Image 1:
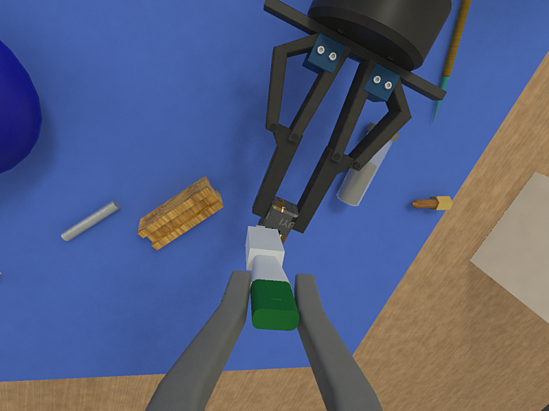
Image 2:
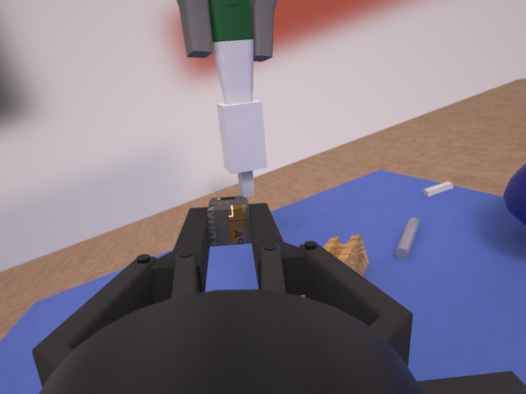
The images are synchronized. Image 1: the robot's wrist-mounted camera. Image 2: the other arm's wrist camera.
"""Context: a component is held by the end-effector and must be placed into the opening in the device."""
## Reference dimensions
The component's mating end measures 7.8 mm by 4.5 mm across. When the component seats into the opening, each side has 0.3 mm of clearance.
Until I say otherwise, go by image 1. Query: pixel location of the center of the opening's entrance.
(274, 232)
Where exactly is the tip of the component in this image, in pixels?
(259, 228)
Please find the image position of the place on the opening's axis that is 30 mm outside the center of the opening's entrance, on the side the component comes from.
(274, 256)
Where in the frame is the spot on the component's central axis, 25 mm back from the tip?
(262, 243)
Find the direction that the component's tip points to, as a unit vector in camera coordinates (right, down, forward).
[-0.11, -0.29, 0.95]
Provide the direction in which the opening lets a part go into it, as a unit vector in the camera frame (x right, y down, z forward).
[-0.01, -0.41, 0.91]
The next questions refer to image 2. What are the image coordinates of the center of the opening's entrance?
(228, 198)
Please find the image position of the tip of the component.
(248, 195)
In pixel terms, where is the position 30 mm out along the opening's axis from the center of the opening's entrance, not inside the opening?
(223, 141)
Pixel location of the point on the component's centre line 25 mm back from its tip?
(243, 149)
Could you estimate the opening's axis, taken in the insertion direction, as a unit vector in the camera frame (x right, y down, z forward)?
[0.05, 0.98, 0.20]
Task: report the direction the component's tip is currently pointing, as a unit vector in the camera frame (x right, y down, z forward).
[0.08, 0.93, 0.35]
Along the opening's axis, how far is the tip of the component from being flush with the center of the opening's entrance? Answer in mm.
0.7 mm
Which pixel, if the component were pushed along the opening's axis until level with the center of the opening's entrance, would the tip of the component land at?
(248, 196)
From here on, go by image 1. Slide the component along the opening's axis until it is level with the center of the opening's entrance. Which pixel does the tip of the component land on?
(259, 227)
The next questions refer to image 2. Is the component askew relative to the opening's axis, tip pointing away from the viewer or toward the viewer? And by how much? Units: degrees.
away, 9.0°
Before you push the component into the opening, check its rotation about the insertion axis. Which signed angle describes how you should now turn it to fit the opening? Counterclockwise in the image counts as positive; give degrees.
-14.7°
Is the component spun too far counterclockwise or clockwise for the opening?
Counterclockwise
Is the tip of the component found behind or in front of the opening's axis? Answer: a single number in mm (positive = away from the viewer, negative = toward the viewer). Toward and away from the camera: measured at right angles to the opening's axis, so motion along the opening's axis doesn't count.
1.2
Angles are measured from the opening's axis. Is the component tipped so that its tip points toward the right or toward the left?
Its tip points toward the right.
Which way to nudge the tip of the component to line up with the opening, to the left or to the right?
left
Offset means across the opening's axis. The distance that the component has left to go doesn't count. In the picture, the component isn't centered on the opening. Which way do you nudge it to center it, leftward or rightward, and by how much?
Leftward, 10.7 mm
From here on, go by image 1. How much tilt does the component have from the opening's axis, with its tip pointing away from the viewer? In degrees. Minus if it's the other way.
7.4
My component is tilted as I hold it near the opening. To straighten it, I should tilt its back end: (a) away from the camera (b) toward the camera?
a
